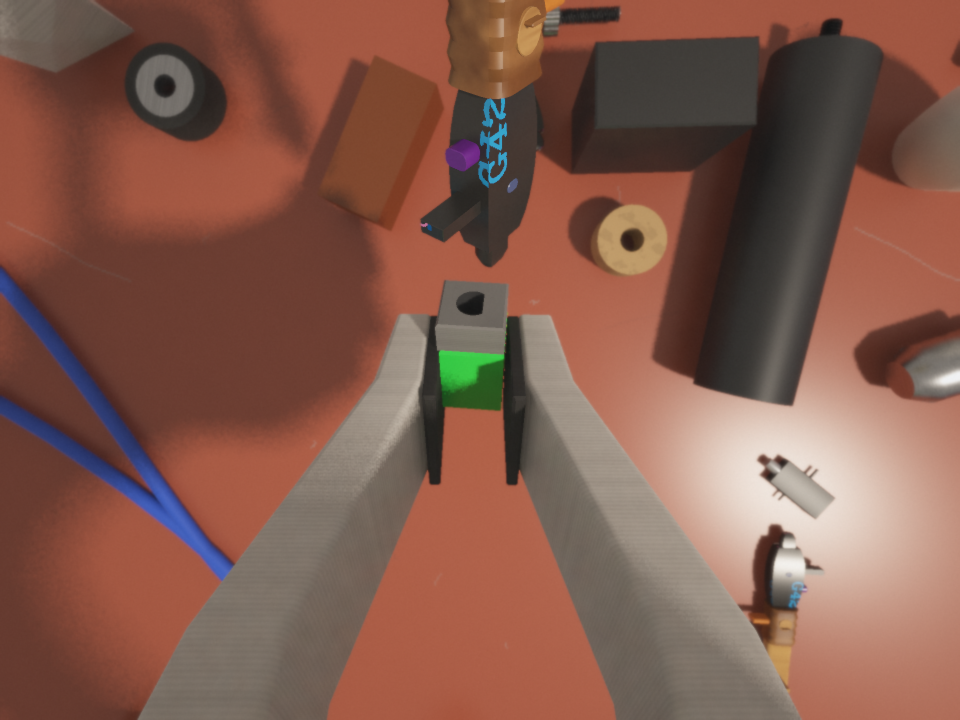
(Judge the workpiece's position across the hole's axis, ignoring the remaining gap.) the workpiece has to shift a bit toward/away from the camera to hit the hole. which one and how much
toward, 2 mm
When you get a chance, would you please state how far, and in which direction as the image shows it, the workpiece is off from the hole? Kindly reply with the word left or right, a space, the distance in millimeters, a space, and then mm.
right 3 mm
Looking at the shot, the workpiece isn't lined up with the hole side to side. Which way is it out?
Right
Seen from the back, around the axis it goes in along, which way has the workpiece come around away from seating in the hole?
Clockwise
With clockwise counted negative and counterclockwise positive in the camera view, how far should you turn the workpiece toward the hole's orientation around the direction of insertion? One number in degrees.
+31°
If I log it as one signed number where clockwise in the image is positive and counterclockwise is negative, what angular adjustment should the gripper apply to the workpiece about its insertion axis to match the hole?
-31°
